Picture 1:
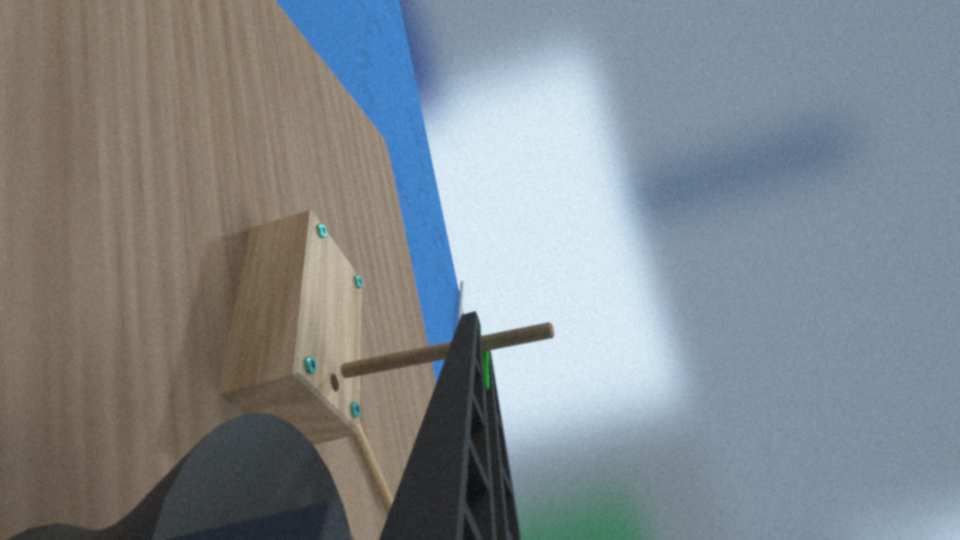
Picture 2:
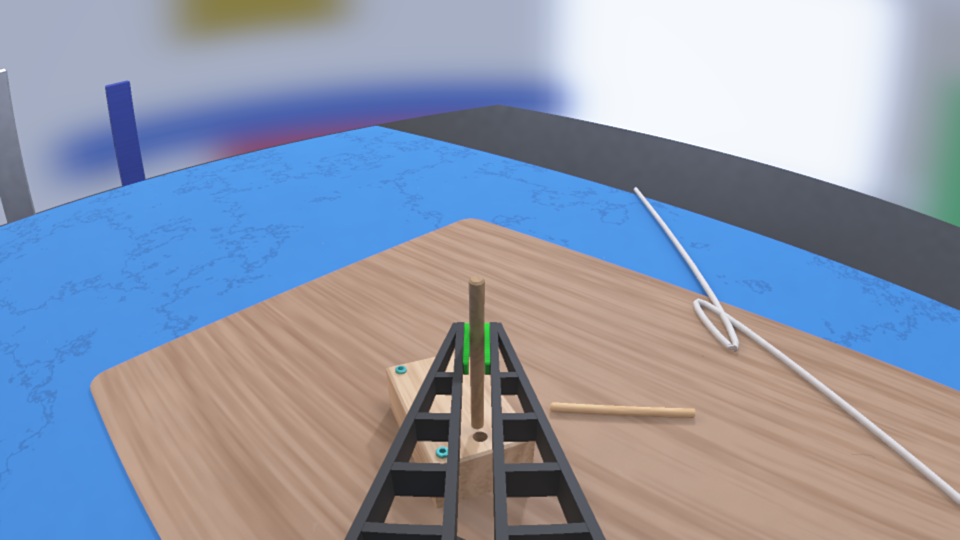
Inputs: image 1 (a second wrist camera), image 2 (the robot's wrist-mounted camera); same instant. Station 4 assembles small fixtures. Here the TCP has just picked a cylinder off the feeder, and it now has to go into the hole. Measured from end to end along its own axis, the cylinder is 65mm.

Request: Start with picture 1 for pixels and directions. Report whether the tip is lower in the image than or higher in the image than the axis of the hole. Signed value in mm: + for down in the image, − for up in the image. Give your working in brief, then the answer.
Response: Tip at (343, 371), hole at (334, 382)
Gap along the axis ≈ 2.5 mm
Pushed straight in, it lands at (335, 373)
Its miss has a component of 8.7 px up in the image
Scale that way ≈ 3.34 px/mm
Offset = 8.7 / 3.34 = 2.6 mm
=> -2.6
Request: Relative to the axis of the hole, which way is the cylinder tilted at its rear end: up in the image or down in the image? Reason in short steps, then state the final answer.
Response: Tip at (343, 371)
50 mm back along its center line: (500, 340)
If it were straight, that would be at (501, 329)
The difference has a component of 10.3 px down in the image
At about 3.5 px/mm, that's 10.3 / 3.5 = 2.9 mm
Its rear end leans asin(2.9 / 50) = 3° that way, so its tip points up in the image
=> down
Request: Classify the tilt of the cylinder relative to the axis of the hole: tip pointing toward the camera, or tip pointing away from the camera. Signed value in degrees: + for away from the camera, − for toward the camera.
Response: 5
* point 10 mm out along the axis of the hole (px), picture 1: (365, 374)
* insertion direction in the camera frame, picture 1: [-0.95, 0.27, 0.13]
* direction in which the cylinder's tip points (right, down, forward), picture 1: [-0.95, 0.22, 0.23]
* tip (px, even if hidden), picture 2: (477, 425)
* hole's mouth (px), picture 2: (480, 436)
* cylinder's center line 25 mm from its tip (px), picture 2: (477, 377)
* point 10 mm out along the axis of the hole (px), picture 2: (480, 416)
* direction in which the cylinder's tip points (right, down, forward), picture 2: [0.00, 0.84, 0.55]
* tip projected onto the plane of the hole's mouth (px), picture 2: (477, 430)
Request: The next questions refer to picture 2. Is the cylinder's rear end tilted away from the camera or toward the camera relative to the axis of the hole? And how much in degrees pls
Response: 6° toward
